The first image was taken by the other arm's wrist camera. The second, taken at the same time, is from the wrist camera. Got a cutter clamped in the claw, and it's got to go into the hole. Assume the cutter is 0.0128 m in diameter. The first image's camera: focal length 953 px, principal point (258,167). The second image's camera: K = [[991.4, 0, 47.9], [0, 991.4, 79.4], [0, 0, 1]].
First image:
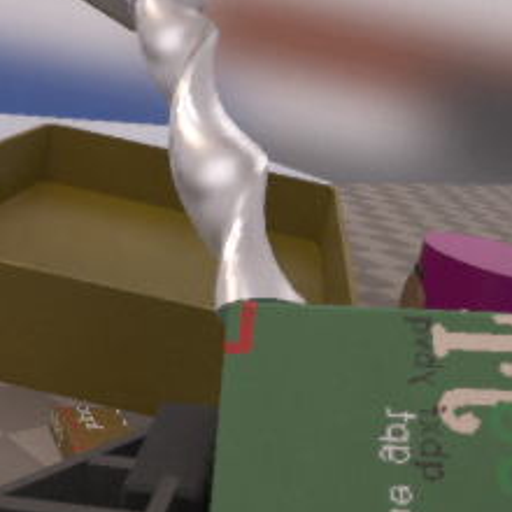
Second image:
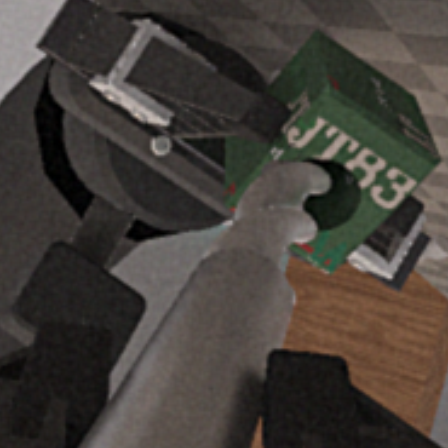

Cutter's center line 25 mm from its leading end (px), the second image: (281,209)
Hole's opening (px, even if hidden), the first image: (355,375)
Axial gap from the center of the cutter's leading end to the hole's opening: 9.7 mm
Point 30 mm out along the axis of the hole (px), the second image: (331,280)

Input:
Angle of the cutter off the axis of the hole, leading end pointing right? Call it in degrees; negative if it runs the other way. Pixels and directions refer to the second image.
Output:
7

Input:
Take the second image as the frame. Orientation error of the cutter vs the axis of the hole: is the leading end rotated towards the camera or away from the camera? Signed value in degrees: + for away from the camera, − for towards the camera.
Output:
16
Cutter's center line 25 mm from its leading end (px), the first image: (222,174)
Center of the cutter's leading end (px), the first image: (267,315)
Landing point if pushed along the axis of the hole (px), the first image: (263,393)

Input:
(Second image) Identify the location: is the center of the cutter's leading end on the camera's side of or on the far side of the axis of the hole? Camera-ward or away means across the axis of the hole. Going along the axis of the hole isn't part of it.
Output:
Camera's side
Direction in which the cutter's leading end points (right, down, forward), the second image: [0.33, -0.12, 0.93]
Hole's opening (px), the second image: (318,195)
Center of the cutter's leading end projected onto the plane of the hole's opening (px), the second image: (293,153)
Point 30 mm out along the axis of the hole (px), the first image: (351,160)
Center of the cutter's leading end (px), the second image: (296,176)
